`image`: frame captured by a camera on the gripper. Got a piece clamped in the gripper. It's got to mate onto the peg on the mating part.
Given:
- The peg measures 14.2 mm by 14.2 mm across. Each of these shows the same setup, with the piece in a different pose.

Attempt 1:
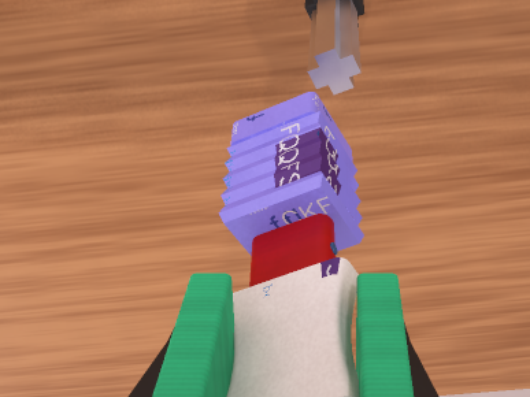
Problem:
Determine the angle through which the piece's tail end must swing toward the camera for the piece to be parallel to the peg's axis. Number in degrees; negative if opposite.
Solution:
6.0
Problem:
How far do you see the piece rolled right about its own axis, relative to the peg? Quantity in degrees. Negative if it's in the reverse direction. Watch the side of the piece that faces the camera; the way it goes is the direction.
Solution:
-2.1
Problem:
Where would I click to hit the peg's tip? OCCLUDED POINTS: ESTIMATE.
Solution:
(334, 72)
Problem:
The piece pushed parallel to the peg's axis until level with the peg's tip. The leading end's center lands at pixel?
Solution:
(298, 85)
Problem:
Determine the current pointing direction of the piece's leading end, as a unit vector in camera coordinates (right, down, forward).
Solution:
[-0.05, -0.57, 0.82]

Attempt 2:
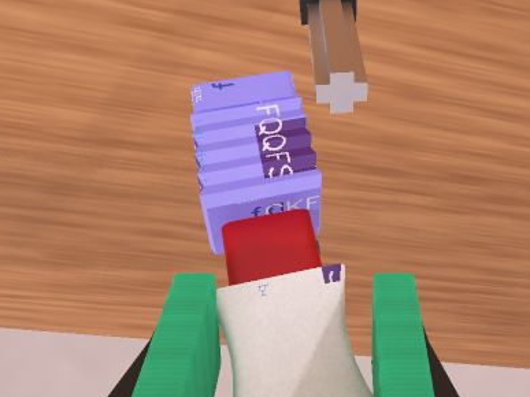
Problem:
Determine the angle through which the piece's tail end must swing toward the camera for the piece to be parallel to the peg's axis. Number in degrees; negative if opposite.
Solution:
12.1
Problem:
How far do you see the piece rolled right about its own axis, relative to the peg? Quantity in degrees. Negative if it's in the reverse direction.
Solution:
-0.3
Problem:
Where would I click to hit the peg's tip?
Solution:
(341, 93)
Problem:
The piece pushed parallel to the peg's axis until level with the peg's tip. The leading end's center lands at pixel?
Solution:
(245, 70)
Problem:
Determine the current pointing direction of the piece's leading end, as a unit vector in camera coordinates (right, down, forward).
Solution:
[-0.23, -0.73, 0.65]

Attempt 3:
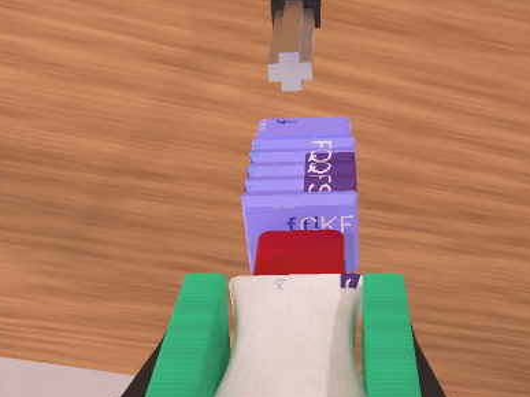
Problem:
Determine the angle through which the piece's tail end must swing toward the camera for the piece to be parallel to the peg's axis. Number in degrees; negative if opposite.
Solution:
0.4
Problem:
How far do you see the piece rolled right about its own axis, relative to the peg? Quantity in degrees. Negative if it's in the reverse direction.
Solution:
1.0
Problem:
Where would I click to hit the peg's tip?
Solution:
(290, 72)
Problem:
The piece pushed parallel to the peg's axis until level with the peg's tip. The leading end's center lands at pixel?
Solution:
(310, 71)
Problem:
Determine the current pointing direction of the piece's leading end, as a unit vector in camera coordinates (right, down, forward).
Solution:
[0.00, -0.48, 0.88]

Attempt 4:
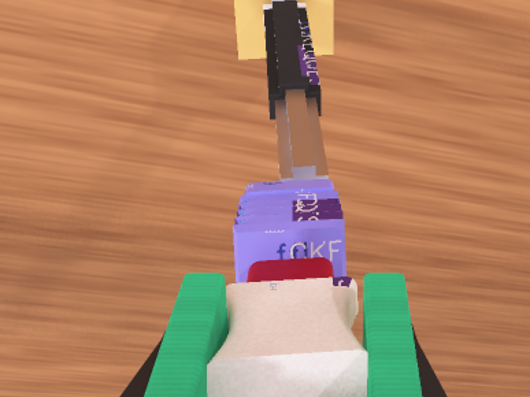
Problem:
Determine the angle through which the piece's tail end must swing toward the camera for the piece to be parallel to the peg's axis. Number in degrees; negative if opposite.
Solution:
-22.6
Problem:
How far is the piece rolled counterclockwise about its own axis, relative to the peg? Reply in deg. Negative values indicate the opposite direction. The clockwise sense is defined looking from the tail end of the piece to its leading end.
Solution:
0.0
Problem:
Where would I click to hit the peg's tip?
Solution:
(304, 185)
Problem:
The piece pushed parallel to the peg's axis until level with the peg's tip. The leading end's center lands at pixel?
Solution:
(288, 187)
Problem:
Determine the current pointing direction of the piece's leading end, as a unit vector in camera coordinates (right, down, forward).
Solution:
[-0.06, -0.12, 0.99]

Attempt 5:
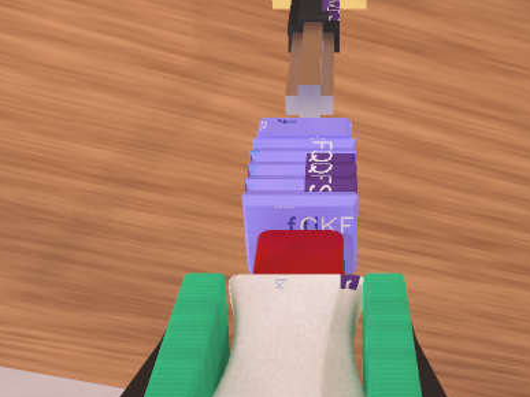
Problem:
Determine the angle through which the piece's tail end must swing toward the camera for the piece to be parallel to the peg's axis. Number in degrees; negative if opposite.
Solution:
0.0
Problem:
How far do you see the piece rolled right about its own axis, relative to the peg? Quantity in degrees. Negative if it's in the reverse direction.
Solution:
0.0
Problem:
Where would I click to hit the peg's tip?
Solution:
(309, 105)
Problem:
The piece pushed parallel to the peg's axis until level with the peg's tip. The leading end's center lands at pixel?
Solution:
(309, 105)
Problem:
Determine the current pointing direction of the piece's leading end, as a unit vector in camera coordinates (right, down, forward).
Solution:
[0.00, -0.48, 0.88]

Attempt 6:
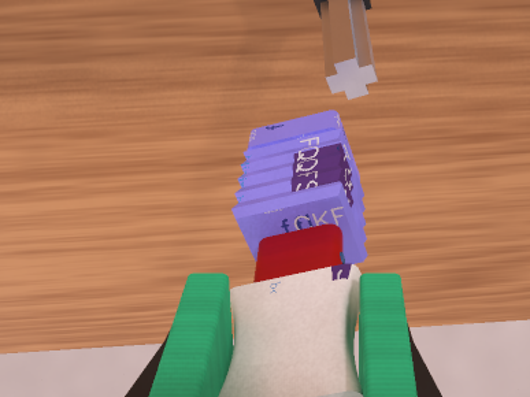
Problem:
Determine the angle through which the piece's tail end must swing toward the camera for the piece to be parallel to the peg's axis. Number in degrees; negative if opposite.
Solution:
-7.3
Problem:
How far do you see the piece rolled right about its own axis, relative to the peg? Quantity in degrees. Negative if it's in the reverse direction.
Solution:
1.4
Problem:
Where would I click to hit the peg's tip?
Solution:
(351, 79)
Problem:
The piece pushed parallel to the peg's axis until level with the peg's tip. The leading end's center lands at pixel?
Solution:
(304, 90)
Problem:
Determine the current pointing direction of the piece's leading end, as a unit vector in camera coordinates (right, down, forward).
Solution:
[0.00, -0.48, 0.88]

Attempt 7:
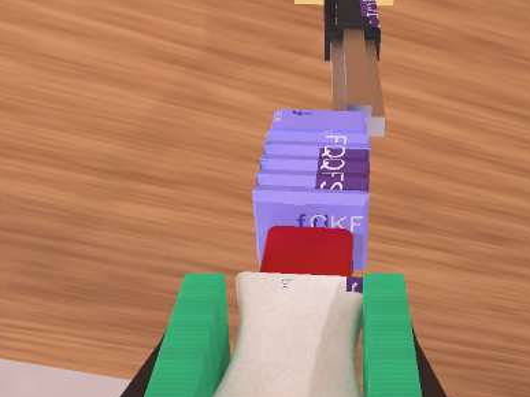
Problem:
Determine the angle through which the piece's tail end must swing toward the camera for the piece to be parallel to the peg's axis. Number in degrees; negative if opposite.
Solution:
0.3
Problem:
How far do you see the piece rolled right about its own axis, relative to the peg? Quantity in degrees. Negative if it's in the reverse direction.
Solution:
-1.4
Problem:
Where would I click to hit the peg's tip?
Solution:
(358, 126)
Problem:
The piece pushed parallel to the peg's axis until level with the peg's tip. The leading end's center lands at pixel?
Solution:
(321, 124)
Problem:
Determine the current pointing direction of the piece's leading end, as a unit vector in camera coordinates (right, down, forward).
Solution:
[0.06, -0.53, 0.85]
